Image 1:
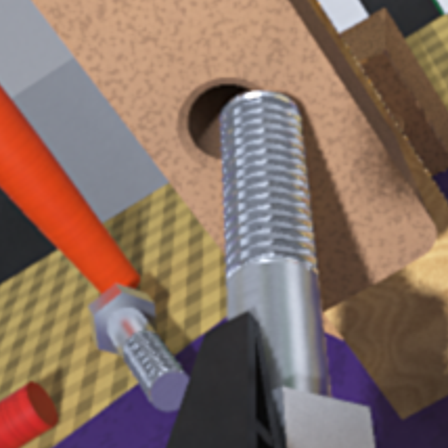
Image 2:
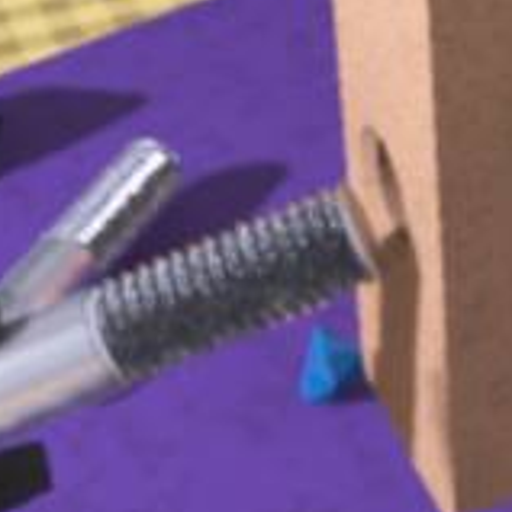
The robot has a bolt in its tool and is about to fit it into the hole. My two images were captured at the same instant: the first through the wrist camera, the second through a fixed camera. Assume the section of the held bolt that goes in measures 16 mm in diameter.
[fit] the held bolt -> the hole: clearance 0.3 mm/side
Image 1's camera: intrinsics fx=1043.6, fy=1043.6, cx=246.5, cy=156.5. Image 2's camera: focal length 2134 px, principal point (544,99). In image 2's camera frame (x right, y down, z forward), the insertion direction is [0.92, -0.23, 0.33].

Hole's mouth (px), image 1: (228,126)
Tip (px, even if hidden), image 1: (260,118)
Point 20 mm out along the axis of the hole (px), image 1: (231,167)
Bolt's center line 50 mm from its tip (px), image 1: (276,339)
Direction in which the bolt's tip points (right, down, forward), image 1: [-0.04, -0.74, 0.67]
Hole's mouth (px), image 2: (382,192)
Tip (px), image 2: (365,229)
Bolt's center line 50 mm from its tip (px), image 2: (44,365)
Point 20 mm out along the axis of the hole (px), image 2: (249,227)
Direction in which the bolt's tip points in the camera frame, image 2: [0.92, -0.39, -0.05]
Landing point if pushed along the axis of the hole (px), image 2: (400,220)
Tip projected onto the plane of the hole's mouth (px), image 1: (259,108)
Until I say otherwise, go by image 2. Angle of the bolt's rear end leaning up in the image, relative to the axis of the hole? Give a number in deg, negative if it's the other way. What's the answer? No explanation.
-8
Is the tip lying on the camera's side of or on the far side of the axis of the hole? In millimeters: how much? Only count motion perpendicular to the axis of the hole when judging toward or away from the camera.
Camera's side, 6 mm
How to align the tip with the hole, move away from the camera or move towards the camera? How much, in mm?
Away, 6 mm
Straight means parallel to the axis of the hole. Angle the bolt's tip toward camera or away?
away
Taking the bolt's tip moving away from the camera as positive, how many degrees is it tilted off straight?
-22°
